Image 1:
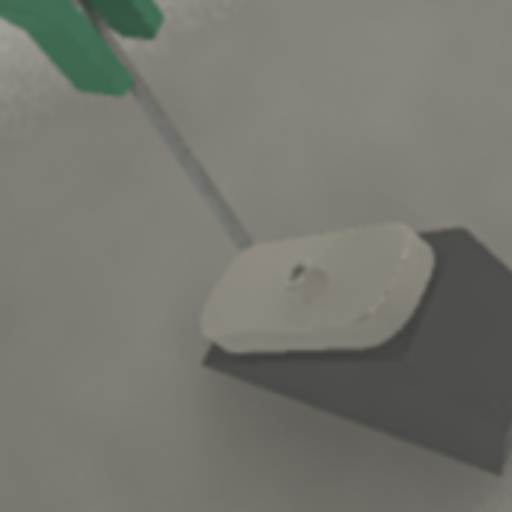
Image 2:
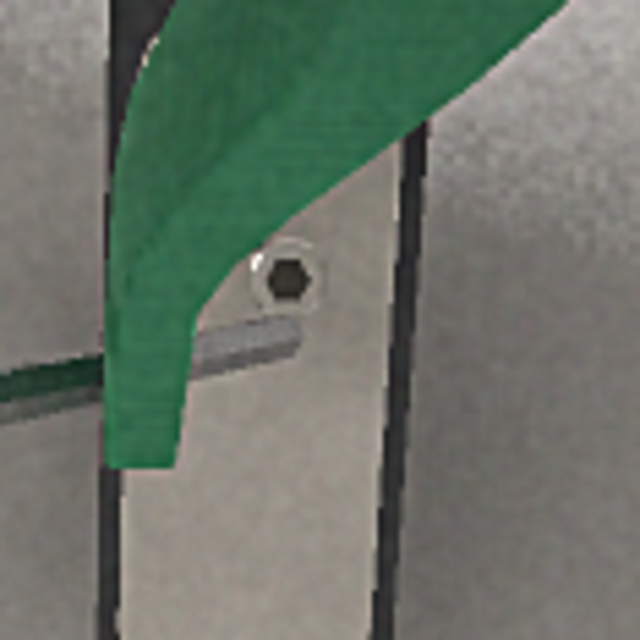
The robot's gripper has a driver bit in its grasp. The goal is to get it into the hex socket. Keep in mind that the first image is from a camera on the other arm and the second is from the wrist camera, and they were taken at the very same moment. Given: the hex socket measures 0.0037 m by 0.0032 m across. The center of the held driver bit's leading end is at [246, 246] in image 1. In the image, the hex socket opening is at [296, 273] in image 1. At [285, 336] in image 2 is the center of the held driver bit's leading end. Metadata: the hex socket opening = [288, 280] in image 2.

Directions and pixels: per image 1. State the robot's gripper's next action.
Swing the driver bit's back end 17.5 deg toward the bottom of the picture and 12.7 deg to the near side, pivoting on its tip. Shift the driver bit 2 mm toward the top of the picture and 4 mm to the near side. Then push it straight in.
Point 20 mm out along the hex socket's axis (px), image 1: [212, 208]
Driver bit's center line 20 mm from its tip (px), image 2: [182, 358]
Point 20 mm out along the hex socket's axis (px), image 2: [292, 273]
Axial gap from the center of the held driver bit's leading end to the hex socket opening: 9 mm
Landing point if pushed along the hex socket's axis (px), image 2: [283, 335]
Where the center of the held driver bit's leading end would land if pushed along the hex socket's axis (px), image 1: [283, 274]
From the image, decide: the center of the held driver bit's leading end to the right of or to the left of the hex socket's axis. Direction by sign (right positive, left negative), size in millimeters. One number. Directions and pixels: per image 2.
0
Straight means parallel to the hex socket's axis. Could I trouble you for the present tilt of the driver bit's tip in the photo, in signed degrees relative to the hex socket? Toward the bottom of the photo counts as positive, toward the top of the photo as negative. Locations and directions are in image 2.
-3.8°
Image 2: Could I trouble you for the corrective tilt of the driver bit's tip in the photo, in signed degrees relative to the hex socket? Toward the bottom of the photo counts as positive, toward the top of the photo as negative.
+3.8°
